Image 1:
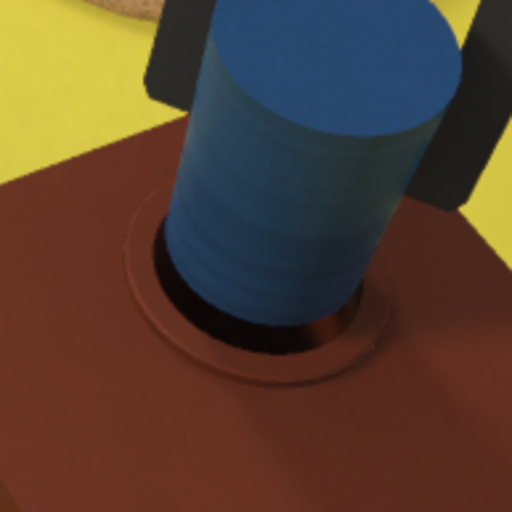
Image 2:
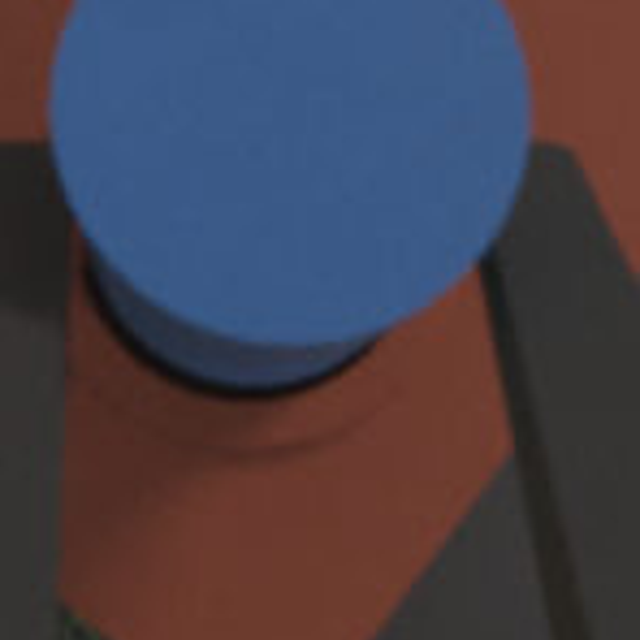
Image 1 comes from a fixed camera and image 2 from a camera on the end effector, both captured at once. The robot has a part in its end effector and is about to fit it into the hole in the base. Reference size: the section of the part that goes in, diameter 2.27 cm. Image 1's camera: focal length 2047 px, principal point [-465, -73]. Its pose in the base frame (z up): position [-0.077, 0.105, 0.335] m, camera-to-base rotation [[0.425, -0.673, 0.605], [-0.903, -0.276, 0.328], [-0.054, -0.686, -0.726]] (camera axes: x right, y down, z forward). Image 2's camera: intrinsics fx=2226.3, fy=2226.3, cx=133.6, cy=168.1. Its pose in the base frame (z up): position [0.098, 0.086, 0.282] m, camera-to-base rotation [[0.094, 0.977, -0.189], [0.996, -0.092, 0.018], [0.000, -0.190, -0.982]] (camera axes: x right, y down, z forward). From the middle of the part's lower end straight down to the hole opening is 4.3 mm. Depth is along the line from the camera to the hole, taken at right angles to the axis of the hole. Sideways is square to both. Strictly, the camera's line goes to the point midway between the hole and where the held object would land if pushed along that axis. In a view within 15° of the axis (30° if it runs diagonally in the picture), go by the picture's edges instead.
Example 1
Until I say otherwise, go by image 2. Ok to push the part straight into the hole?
Yes. It's lined up and straight, so push it straight in.
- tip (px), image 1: [263, 244]
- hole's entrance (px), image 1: [256, 267]
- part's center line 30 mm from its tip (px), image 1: [322, 76]
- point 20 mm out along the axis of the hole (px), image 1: [294, 162]
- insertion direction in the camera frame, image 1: [0.05, 0.69, 0.73]
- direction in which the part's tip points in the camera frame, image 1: [0.05, 0.69, 0.72]
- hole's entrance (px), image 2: [246, 230]
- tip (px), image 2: [253, 221]
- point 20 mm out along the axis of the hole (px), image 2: [263, 175]
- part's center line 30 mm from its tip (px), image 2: [282, 128]
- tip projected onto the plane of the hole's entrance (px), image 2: [249, 232]
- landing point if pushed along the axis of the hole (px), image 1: [255, 265]
